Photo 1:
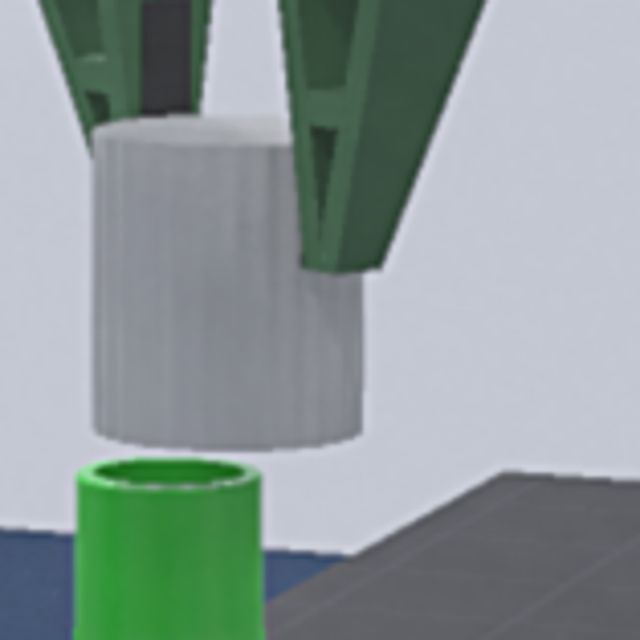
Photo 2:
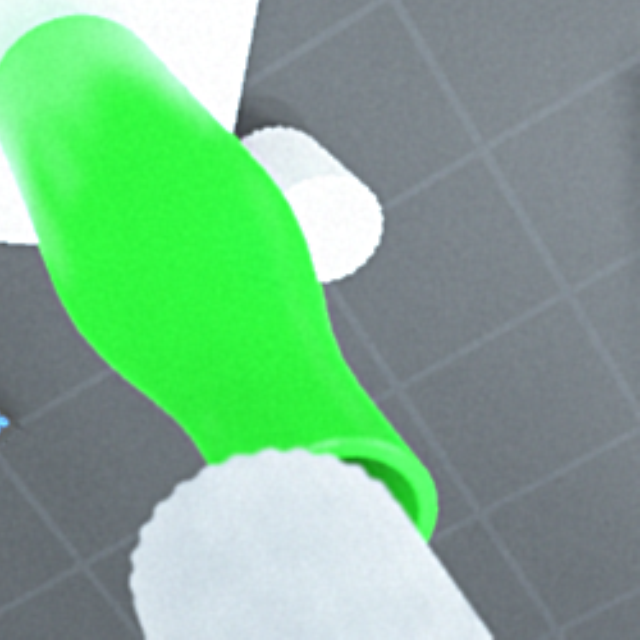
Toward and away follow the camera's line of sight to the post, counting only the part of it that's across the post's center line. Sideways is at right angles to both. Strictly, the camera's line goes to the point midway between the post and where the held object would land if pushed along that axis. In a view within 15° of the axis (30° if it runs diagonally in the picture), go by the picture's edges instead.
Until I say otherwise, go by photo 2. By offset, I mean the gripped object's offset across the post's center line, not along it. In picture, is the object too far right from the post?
No
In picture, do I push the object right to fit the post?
Yes
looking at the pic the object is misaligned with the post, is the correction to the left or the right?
to the right
